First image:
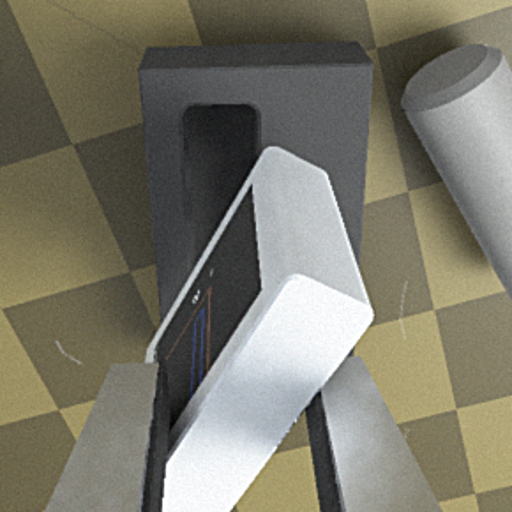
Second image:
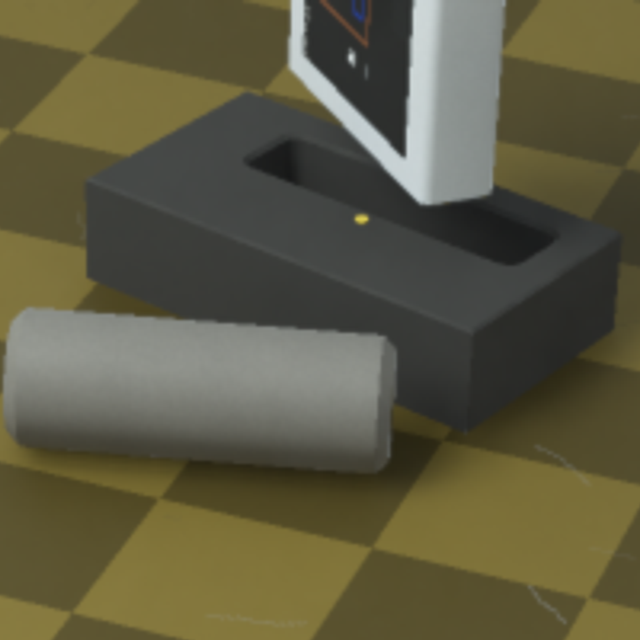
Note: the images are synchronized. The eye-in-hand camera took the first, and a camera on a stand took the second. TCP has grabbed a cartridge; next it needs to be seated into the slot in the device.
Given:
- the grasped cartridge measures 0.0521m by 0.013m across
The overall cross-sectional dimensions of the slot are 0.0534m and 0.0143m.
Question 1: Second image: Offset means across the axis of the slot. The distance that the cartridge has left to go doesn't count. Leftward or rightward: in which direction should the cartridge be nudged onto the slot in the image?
Rightward
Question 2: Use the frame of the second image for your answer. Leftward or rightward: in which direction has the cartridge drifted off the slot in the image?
Leftward
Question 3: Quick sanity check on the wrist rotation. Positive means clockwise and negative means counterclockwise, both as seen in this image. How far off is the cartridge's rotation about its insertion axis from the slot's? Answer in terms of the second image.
29.7°
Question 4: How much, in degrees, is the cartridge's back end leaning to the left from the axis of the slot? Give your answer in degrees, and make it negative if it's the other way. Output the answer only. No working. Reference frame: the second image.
0.0
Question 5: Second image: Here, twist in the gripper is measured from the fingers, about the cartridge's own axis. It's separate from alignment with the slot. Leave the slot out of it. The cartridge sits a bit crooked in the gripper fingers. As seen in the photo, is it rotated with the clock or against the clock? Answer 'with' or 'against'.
with
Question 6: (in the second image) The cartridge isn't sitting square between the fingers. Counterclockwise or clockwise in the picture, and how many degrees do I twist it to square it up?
Counterclockwise, 29.7°
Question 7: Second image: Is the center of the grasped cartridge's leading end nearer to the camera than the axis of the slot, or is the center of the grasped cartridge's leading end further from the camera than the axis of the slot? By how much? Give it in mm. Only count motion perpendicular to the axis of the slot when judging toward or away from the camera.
0.1 mm further
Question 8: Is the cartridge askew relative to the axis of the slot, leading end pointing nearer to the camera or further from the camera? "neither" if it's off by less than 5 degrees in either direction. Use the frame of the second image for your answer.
neither
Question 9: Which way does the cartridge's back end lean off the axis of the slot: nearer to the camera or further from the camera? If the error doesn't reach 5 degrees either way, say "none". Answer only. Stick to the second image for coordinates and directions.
none
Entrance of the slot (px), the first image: [223, 232]
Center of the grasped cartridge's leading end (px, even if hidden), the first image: [231, 269]
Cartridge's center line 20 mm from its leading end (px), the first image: [232, 329]
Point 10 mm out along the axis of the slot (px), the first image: [224, 255]
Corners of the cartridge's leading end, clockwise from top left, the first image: [269, 144], [327, 174], [199, 374], [146, 353]
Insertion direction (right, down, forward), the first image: [-0.02, -0.48, 0.88]
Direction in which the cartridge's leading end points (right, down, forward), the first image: [-0.02, -0.48, 0.88]
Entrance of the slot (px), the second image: [400, 197]
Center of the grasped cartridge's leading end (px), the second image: [388, 129]
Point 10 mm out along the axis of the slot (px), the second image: [403, 141]
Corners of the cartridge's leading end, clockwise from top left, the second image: [289, 67], [355, 57], [491, 195], [423, 206]
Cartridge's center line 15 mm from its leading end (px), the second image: [392, 43]
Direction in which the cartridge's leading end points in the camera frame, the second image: [-0.09, 0.78, 0.62]
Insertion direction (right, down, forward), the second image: [-0.09, 0.78, 0.62]
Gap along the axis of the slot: 11.8 mm
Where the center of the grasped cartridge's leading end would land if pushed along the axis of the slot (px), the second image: [384, 196]
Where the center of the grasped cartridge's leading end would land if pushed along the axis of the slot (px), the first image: [230, 240]
